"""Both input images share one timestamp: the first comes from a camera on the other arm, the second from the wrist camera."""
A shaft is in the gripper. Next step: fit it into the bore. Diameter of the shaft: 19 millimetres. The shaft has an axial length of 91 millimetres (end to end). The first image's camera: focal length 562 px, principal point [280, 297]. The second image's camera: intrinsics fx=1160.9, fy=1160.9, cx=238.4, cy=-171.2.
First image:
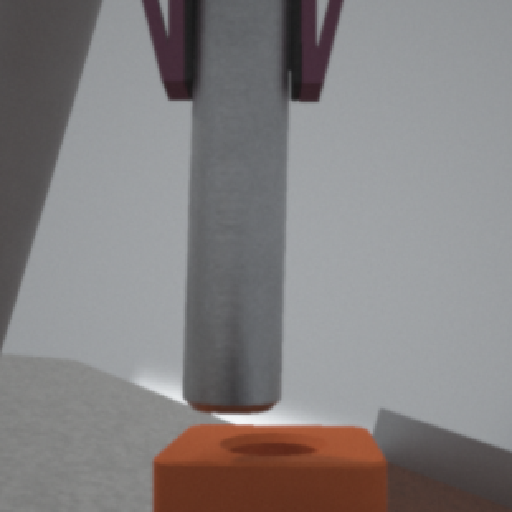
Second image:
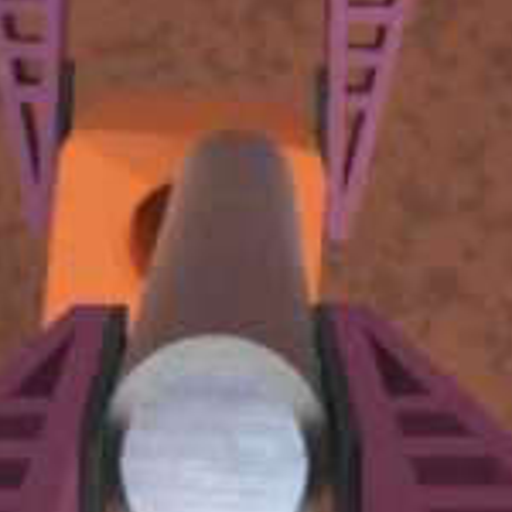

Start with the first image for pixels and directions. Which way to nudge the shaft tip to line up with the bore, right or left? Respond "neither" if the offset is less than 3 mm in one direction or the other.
right

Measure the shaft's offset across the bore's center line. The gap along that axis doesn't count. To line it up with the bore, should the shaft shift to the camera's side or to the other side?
the other side

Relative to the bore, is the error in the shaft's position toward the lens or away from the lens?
Toward the lens

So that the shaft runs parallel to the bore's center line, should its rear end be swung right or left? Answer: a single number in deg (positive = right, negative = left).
-1.3

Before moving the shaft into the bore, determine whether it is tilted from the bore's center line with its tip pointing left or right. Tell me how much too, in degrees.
1.3° left
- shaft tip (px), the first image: [231, 408]
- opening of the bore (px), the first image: [273, 443]
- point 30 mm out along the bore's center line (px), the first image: [274, 303]
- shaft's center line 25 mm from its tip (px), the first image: [235, 278]
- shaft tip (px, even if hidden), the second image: [235, 186]
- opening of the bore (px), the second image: [184, 242]
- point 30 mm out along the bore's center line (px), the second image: [175, 309]
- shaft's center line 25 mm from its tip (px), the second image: [232, 231]
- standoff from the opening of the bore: 9.2 mm
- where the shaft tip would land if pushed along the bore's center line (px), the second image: [235, 172]
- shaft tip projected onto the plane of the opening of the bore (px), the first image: [231, 456]
